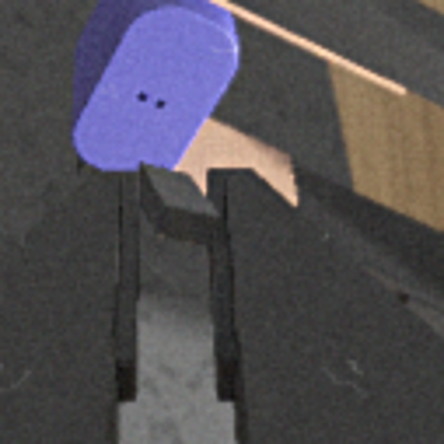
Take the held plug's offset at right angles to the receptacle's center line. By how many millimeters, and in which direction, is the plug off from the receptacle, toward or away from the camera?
2 mm away from the camera
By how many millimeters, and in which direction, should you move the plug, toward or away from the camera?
2 mm toward the camera
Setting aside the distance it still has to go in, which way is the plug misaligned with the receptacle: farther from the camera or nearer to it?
Farther
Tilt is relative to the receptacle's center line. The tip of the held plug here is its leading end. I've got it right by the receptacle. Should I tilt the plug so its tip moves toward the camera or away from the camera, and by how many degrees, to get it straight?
Tip toward the camera, 19°
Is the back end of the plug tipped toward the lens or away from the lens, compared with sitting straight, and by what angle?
Toward the lens, 19°
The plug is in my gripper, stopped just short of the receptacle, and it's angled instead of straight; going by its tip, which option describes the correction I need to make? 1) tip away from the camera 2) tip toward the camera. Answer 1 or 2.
2
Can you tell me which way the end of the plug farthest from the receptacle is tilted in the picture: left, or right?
Right
